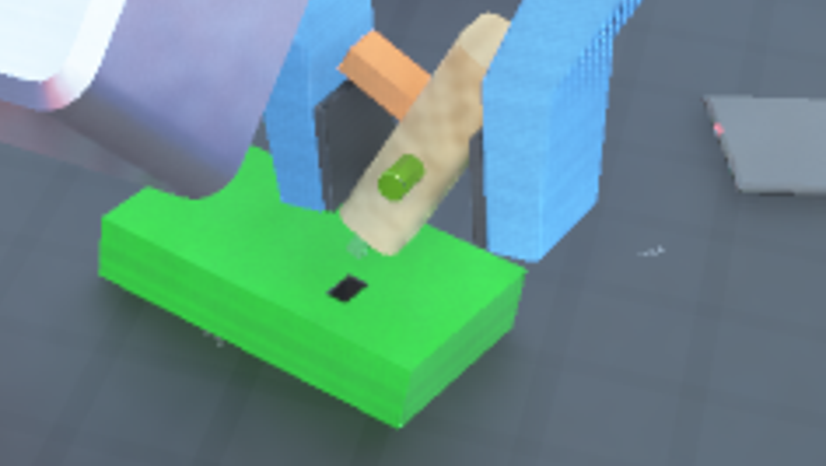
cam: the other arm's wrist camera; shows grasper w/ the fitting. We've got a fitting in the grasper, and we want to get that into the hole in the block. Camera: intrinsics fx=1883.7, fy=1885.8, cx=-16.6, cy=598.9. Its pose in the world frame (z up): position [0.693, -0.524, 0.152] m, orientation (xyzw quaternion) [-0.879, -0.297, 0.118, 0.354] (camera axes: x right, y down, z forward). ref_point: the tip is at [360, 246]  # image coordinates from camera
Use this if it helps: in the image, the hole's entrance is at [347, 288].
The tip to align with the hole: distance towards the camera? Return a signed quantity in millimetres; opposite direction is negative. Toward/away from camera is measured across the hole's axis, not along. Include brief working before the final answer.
Tip at [360, 246], hole at [347, 288]
Gap along the axis ≈ 5.6 mm
Pushed straight in, it lands at [354, 283]
Its miss has a component of 6.6 px away from the camera
Scale that way ≈ 4.78 px/mm
Offset = 6.6 / 4.78 = 1.4 mm
Final answer: 1.4
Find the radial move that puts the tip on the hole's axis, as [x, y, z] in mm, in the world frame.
[-0.1, -1.6, 0.0]
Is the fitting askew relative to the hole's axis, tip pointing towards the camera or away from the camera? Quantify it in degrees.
away, 10 degrees
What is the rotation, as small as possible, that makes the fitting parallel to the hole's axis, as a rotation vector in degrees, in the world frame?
[-1, -22, 0]
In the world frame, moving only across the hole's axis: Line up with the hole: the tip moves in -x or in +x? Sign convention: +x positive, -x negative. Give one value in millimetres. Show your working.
Move right ≈ -0.7 mm, along [0.92, 0.40, 0.00]
Move away from the camera ≈ -1.4 mm, along [-0.40, 0.92, 0.00]
x: -0.7 × 0.92 + -1.4 × -0.4 = -0.1 mm
Final answer: -0.1
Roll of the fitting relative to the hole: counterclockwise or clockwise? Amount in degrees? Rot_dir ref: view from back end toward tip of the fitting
Unclear from this view: probably between 9 degrees clockwise and 29 degrees counterclockwise. A closer look or another angle would help.
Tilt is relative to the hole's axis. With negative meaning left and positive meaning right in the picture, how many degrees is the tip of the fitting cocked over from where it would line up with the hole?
-19°
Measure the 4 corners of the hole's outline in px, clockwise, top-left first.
[326, 293], [349, 275], [368, 284], [345, 302]
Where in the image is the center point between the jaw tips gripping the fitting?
[433, 200]
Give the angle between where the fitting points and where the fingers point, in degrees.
34 degrees
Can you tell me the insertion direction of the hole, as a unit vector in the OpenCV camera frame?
[0.00, 0.69, 0.72]
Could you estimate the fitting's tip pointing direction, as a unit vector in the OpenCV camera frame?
[-0.29, 0.47, 0.83]
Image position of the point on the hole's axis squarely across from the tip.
[353, 251]
